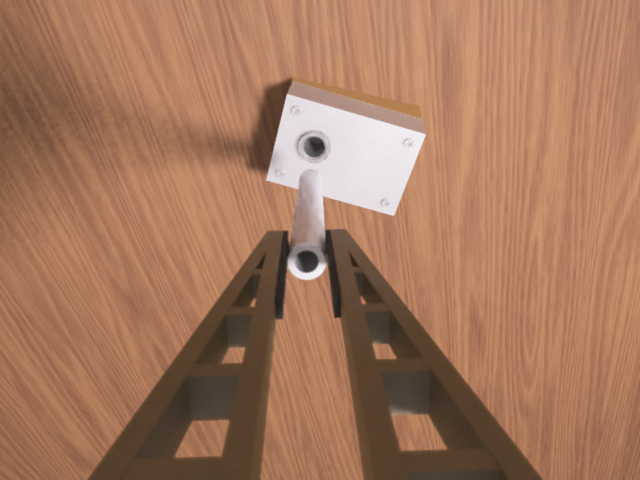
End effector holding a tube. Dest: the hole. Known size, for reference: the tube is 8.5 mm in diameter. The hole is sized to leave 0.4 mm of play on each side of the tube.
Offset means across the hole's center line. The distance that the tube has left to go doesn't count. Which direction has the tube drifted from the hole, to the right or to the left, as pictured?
It has drifted to the right.

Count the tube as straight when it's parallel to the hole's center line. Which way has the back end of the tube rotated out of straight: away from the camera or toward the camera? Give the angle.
Toward the camera, 15°

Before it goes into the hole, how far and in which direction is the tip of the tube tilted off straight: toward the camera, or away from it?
15° away from the camera

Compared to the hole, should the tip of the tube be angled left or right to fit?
Right.

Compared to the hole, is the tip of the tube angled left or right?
Left.

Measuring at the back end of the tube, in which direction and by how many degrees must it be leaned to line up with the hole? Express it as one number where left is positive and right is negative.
+2°
